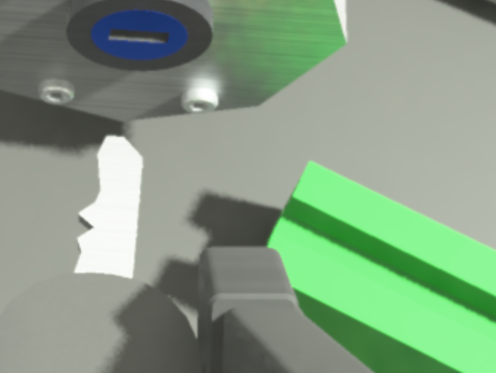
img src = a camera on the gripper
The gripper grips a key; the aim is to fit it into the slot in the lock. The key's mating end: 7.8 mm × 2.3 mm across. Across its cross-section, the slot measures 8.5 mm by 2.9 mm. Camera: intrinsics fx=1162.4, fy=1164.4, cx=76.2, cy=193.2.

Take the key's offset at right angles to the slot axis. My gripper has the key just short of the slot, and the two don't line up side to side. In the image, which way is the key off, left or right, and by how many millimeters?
Left, 2.8 mm
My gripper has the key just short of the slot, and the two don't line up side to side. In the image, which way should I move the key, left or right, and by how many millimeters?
Right, 2.8 mm
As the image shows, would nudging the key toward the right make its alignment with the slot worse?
No
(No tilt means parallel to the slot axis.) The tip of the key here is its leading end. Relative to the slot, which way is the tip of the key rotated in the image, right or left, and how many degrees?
Right, 2.6 degrees
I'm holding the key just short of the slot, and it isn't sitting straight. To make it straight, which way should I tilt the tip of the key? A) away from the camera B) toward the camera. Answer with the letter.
B
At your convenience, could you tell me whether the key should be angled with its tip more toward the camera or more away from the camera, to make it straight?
Toward
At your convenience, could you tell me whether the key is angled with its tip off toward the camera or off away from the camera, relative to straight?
Away
